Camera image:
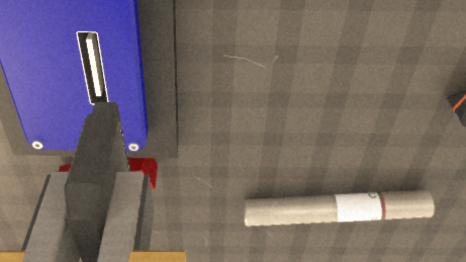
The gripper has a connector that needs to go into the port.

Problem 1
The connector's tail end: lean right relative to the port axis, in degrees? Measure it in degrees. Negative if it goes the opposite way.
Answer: 0

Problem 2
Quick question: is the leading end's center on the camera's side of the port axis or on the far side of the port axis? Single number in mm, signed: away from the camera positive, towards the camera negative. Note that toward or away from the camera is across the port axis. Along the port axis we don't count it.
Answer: -7.1

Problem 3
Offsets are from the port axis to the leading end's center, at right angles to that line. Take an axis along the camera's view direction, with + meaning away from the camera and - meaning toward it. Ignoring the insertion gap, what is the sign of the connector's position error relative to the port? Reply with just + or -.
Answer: -

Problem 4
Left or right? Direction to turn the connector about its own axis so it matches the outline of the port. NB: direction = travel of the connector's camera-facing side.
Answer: Right

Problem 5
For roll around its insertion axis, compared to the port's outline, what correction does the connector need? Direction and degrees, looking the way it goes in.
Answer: Clockwise 2°

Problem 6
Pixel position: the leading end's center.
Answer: [114, 142]

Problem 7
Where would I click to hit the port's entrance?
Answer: [93, 70]

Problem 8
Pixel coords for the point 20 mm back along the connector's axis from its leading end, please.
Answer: [102, 194]

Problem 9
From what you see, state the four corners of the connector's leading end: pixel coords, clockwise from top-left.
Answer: [94, 101], [117, 101], [131, 176], [112, 176]

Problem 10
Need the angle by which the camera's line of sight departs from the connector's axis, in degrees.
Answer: 49

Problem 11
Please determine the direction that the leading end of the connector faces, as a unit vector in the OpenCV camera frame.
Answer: [0.00, -0.65, 0.76]

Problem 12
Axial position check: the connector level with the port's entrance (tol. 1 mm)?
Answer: No

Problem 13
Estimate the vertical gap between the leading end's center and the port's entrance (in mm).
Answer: 39.1

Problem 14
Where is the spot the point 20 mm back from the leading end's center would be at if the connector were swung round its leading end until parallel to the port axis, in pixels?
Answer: [102, 194]

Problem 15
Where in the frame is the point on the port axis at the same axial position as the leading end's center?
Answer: [68, 146]
